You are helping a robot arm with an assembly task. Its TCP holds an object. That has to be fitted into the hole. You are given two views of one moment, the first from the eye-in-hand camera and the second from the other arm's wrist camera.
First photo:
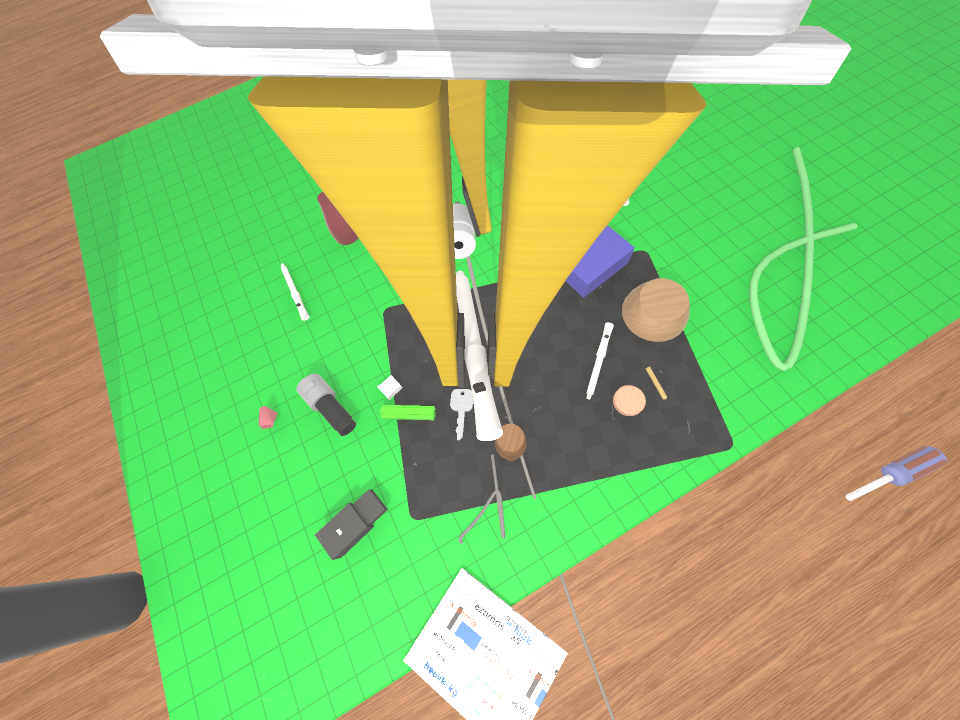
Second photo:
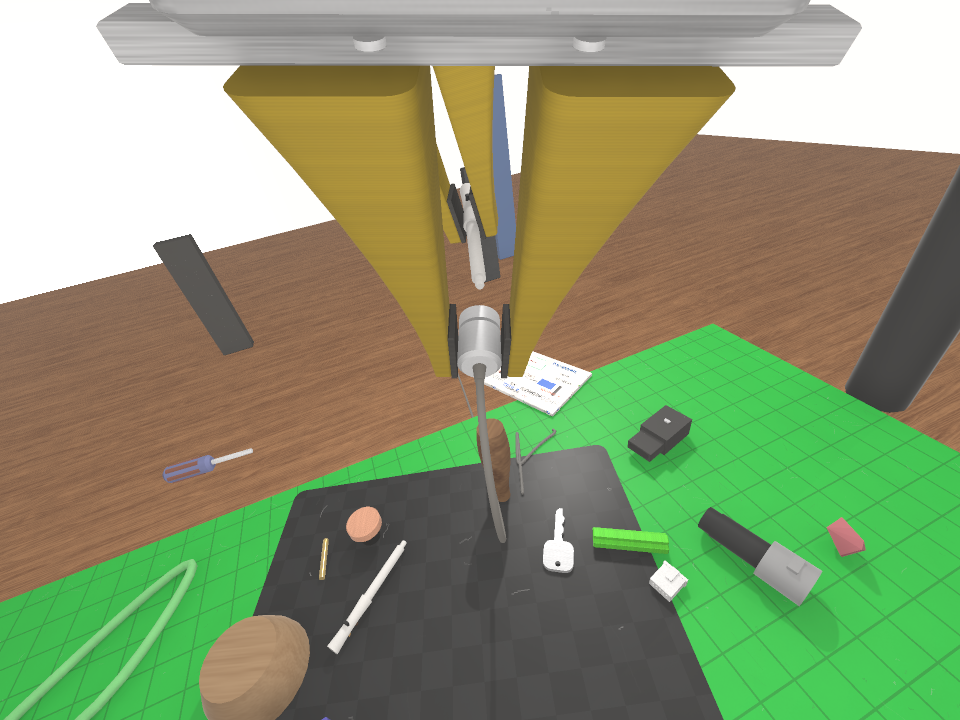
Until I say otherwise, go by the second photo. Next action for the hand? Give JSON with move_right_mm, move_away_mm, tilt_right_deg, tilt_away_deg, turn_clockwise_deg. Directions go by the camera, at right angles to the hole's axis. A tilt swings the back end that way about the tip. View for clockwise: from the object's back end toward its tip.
{"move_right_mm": -0.2, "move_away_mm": -0.1, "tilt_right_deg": 5, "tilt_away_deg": 0, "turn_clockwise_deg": 0}
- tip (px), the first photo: (459,273)
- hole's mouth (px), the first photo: (458,245)
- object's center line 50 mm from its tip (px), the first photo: (476,359)
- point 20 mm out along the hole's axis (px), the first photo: (460,272)
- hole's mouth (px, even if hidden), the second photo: (479,320)
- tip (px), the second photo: (479,286)
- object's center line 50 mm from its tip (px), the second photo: (471,221)
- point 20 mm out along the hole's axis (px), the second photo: (479,286)
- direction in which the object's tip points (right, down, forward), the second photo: [0.09, 0.78, -0.62]
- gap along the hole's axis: 20 mm
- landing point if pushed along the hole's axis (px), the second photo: (479,320)
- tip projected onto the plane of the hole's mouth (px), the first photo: (458,245)
